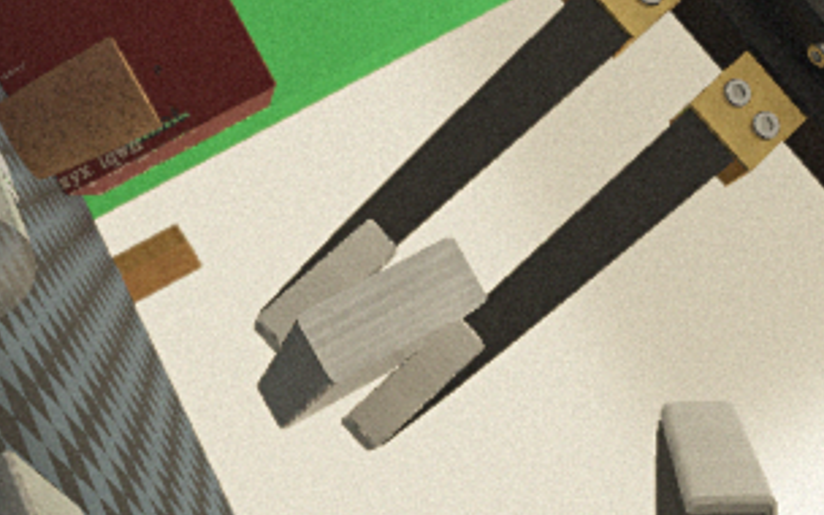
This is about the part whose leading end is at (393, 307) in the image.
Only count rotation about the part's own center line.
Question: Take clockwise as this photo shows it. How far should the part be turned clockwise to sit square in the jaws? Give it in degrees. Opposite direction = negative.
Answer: -13
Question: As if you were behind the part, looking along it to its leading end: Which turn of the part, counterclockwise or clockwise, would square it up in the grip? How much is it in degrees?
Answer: Clockwise, 13°
